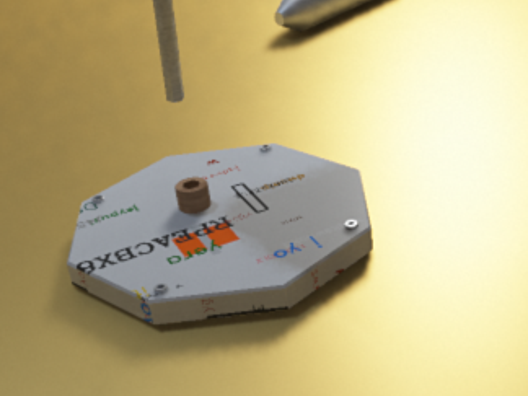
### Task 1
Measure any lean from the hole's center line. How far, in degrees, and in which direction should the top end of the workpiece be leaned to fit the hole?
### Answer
2.8° to the left
